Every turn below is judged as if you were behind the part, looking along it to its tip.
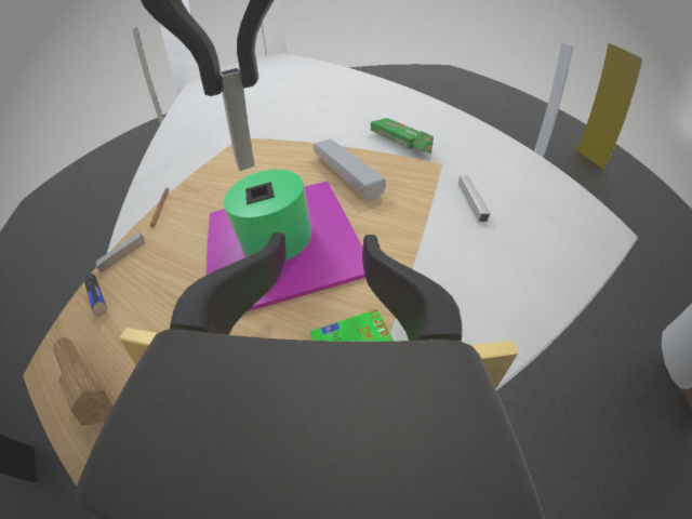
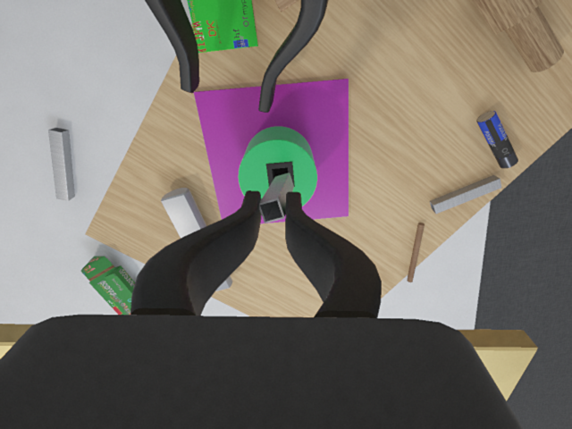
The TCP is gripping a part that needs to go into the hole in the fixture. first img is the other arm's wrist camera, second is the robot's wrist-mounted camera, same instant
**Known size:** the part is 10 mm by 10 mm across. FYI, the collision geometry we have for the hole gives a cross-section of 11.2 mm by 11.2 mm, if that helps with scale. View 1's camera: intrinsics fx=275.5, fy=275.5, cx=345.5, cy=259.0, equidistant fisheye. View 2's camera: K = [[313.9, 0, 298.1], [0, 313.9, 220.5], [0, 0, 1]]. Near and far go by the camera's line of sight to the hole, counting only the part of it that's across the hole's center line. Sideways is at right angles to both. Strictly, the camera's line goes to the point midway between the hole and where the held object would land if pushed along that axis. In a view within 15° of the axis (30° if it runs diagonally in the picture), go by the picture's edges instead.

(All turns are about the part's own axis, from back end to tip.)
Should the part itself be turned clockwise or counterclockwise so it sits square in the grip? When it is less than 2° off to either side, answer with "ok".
Clockwise
